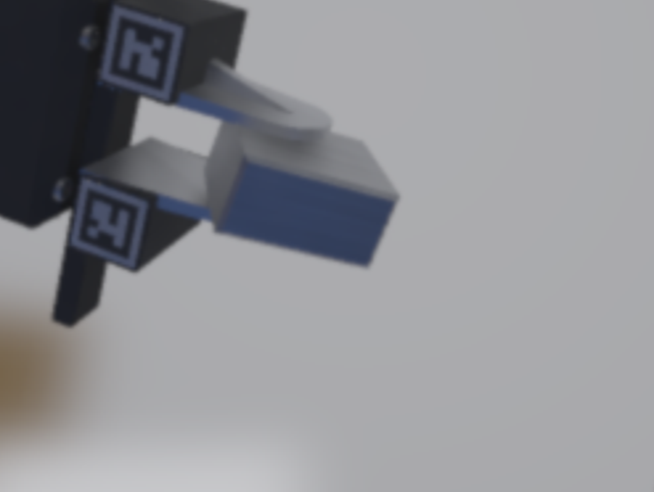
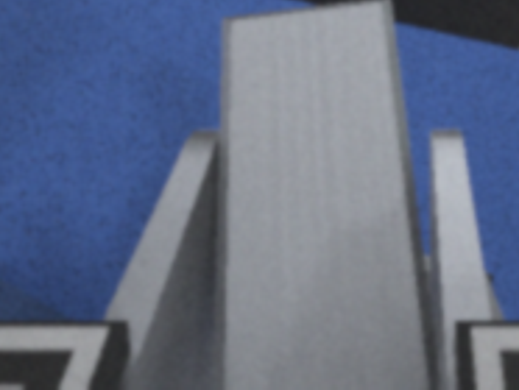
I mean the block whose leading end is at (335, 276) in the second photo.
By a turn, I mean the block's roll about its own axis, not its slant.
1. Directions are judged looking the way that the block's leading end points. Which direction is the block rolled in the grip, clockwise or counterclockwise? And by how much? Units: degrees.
Counterclockwise, 7°

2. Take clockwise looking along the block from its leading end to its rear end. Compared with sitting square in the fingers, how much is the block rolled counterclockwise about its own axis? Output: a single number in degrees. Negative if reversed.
-7

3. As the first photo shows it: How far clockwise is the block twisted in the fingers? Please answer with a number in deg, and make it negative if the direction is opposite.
7

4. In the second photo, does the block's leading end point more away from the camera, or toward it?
Away
